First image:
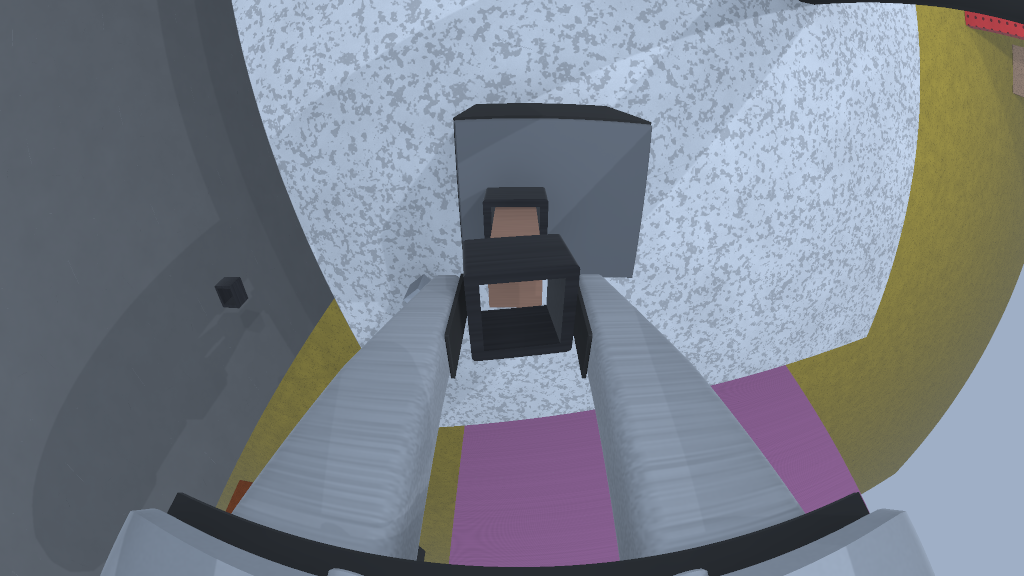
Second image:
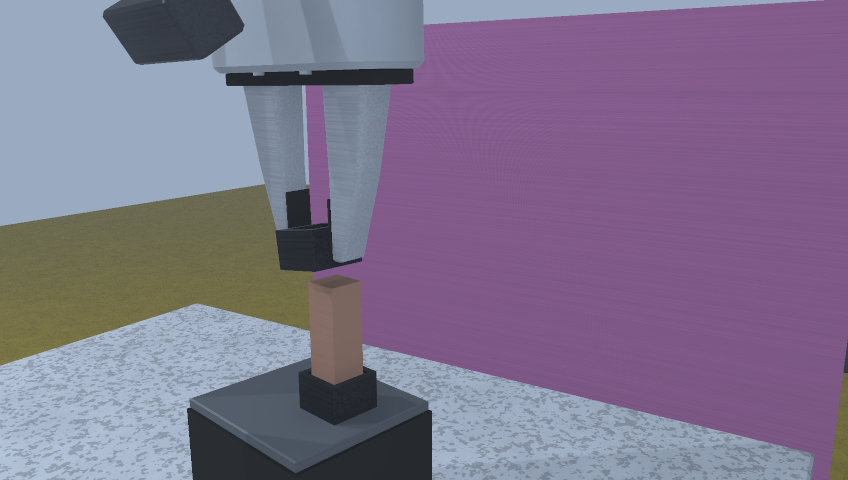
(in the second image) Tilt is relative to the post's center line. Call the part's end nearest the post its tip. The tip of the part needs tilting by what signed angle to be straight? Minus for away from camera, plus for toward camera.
-7.0°
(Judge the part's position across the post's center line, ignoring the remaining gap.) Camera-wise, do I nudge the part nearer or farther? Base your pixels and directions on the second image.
farther
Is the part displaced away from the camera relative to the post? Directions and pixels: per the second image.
No
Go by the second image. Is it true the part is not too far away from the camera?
Yes
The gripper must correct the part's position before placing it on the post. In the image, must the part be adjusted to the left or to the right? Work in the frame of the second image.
To the right
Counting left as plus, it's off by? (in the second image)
6 mm
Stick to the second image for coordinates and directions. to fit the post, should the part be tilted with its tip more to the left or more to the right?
left
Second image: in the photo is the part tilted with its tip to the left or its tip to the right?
right
